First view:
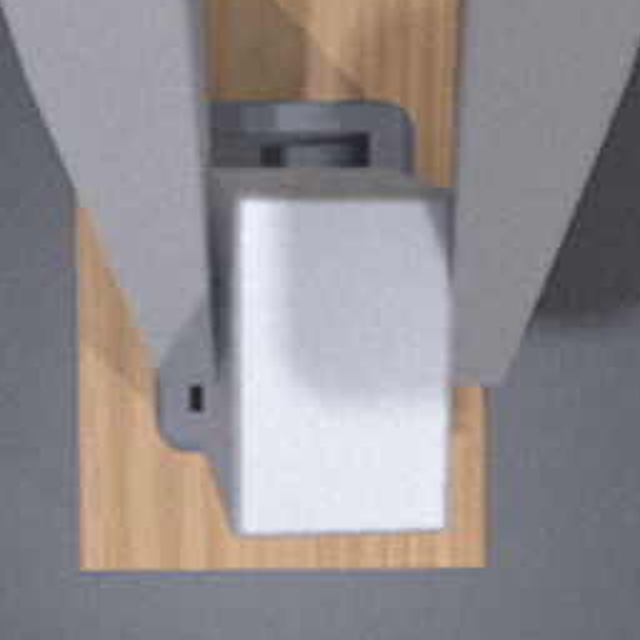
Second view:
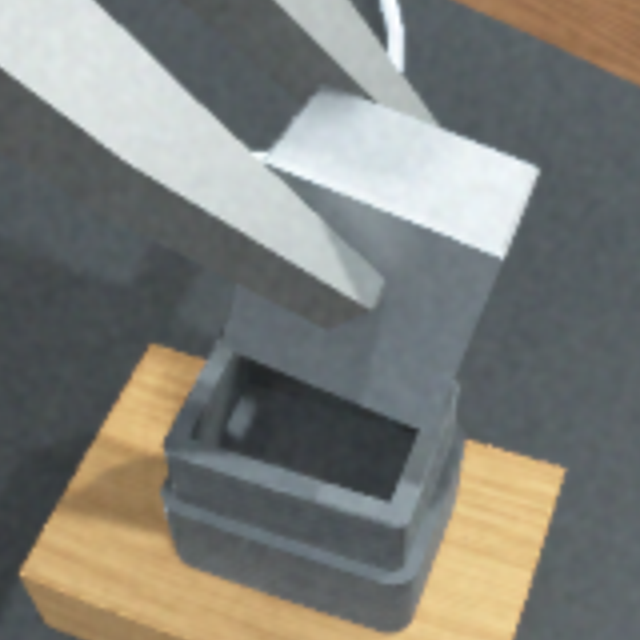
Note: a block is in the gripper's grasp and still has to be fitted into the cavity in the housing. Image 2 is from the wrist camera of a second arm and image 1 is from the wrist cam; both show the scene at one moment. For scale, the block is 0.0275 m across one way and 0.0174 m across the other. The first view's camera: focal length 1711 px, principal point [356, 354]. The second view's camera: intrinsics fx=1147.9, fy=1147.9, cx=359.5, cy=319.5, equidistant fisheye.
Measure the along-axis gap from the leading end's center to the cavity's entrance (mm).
14.4 mm
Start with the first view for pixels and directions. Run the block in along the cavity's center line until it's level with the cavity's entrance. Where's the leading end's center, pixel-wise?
[299, 315]
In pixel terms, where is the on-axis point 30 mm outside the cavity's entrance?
[264, 256]
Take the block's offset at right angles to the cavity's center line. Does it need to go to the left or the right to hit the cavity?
left
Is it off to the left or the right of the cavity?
right
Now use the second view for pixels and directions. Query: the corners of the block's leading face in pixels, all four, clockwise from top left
[279, 272], [460, 347], [425, 431], [230, 349]
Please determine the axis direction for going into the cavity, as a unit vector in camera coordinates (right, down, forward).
[-0.01, 0.62, 0.78]
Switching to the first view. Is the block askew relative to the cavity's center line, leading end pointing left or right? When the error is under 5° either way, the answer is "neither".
Left
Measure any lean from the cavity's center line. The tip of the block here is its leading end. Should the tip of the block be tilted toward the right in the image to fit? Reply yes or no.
yes
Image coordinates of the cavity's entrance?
[279, 271]
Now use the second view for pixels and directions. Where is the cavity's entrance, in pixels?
[312, 414]
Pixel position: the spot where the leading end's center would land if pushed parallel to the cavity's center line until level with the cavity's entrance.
[348, 411]
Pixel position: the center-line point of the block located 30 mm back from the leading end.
[405, 166]
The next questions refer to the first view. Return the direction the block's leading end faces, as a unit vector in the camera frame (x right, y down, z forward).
[-0.16, -0.16, 0.97]
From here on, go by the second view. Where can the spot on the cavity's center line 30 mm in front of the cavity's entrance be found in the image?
[306, 270]
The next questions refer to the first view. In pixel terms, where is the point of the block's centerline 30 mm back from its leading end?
[343, 366]
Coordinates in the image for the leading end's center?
[294, 312]
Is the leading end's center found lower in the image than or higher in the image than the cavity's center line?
Lower
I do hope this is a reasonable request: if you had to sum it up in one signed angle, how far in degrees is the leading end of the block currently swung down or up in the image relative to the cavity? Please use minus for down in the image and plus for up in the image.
+9°
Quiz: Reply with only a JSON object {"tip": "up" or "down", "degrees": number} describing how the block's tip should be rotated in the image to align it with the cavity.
{"tip": "down", "degrees": 9}
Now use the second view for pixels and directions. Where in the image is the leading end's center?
[348, 348]
